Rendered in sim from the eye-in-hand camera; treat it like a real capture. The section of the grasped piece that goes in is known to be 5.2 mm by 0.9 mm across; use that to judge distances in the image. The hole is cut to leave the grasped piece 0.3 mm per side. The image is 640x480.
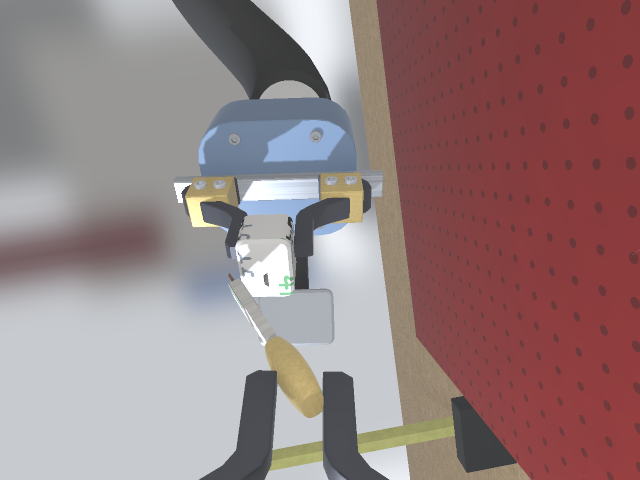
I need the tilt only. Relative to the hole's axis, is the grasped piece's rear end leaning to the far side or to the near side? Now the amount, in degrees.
near side, 18.9°
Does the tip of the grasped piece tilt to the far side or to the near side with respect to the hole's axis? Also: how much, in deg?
far side, 18.9°
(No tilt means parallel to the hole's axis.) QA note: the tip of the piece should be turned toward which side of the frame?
Right
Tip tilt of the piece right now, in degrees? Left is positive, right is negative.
+21.9°
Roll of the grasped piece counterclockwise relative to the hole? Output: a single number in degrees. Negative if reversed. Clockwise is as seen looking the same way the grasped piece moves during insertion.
13.9
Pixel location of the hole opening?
(266, 279)
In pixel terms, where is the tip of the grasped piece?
(231, 279)
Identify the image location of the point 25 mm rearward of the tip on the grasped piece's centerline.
(254, 314)
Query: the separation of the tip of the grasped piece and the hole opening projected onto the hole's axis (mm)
0.5 mm
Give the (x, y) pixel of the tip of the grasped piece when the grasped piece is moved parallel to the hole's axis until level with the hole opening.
(231, 277)
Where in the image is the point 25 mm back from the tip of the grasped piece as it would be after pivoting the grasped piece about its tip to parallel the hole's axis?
(216, 335)
